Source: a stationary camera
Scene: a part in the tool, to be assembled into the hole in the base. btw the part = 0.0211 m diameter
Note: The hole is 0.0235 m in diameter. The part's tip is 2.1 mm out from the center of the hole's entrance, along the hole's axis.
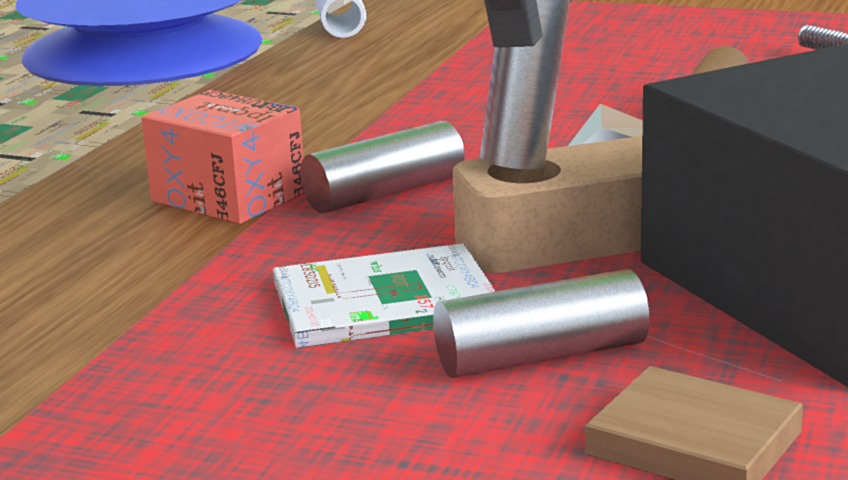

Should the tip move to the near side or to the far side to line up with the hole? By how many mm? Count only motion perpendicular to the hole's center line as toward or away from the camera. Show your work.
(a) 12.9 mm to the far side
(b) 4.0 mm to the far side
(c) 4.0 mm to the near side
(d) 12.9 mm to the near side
Tip at (512, 160), hole at (524, 170)
Gap along the axis ≈ 2.1 mm
Pushed straight in, it lands at (512, 166)
Its miss has a component of 4.3 px to the far side
Scale that way ≈ 1.08 px/mm
Offset = 4.3 / 1.08 = 4.0 mm
Answer: c

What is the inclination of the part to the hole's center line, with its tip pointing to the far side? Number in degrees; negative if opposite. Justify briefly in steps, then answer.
If it were straight, the part would be seen about 70° from end-on
It's seen about 76° from end-on
Its tail end leans 76 - 70 = 6° to the far side, so its tip points to the near side
Answer: -6

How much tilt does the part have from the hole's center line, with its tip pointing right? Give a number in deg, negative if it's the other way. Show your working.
Tip at (512, 160)
30 mm back along its center line: (525, 68)
If it were straight, that would be at (510, 70)
The difference has a component of 15.2 px right
At about 3.18 px/mm, that's 15.2 / 3.18 = 4.8 mm
Its tail end leans asin(4.8 / 30) = 9° that way, so its tip points left
Answer: -9

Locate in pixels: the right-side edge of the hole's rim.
(560, 169)

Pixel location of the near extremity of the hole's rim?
(524, 183)

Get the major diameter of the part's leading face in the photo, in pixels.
66 px

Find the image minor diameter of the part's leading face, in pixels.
16 px

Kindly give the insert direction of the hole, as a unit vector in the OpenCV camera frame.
[0.04, 0.92, 0.39]

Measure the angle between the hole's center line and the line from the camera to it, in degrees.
70°

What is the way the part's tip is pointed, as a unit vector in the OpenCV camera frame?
[-0.12, 0.95, 0.30]
